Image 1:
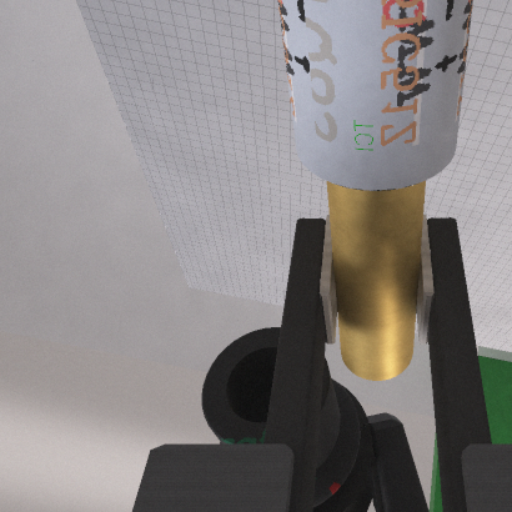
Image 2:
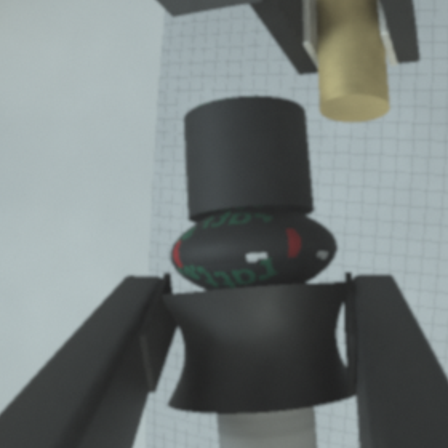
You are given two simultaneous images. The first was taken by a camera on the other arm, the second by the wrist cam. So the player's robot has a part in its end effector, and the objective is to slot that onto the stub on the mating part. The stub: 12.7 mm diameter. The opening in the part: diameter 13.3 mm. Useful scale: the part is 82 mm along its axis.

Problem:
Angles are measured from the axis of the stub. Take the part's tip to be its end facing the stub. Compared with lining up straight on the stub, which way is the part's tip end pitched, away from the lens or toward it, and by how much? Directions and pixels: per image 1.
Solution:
Toward the lens, 6°

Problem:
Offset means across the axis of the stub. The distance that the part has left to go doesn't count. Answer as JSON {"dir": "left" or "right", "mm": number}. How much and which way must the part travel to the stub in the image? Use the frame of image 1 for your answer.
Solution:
{"dir": "right", "mm": 20}

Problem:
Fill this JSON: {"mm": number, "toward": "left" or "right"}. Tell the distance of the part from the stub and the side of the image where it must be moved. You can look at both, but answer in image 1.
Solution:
{"mm": 20, "toward": "right"}

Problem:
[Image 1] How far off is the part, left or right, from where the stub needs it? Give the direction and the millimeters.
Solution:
20 mm left

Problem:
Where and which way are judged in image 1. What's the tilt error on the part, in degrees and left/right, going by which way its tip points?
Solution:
4° left

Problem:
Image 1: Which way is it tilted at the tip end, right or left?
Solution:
left

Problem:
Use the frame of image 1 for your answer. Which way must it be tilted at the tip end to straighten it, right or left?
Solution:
right

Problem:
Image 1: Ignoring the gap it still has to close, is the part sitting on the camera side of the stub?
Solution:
Yes
